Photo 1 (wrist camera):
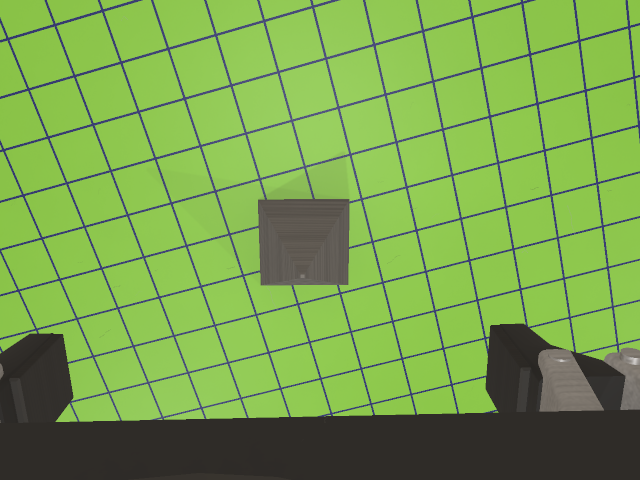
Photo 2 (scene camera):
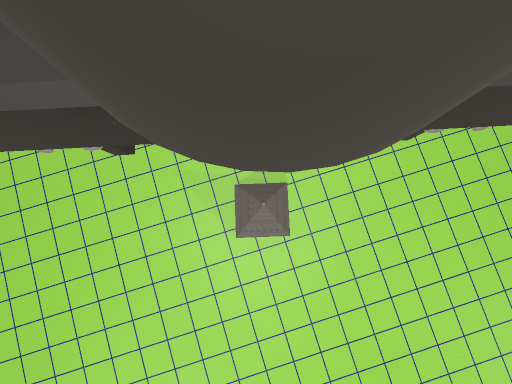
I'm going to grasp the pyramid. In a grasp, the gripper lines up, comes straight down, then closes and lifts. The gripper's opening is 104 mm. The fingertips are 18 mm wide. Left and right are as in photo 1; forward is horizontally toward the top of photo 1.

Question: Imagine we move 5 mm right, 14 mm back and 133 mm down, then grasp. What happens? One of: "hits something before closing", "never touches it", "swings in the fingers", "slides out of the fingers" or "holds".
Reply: holds
